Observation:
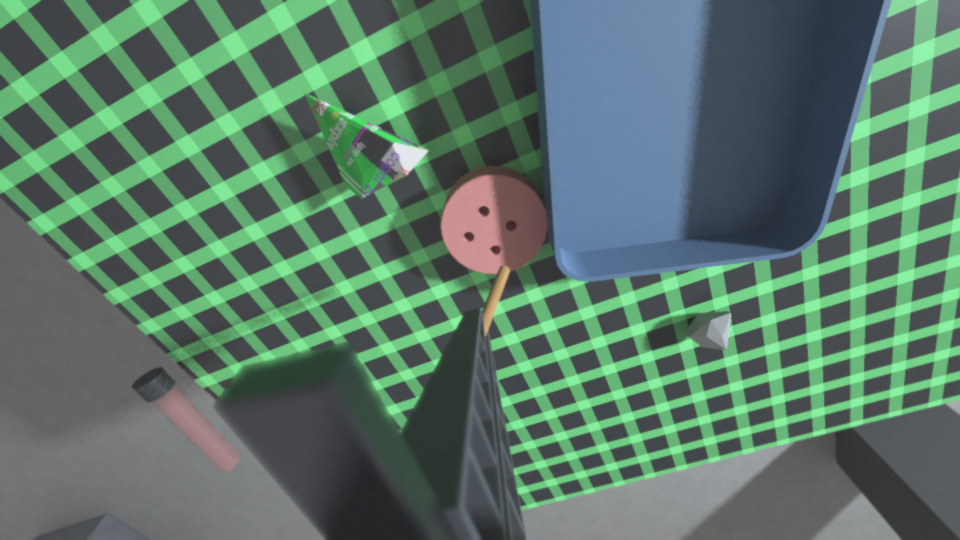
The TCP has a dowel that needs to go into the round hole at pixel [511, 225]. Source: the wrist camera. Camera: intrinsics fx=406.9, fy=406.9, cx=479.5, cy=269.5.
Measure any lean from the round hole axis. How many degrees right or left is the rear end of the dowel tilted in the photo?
17° left.

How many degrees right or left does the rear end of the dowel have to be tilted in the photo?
17° right.

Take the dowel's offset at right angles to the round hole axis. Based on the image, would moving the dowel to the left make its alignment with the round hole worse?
Yes

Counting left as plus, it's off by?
5.3 mm

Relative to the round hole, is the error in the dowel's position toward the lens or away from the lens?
Away from the lens

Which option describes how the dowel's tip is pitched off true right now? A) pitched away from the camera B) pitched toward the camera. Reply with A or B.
B

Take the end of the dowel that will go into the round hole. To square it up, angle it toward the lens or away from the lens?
Away from the lens

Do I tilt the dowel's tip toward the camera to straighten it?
No.
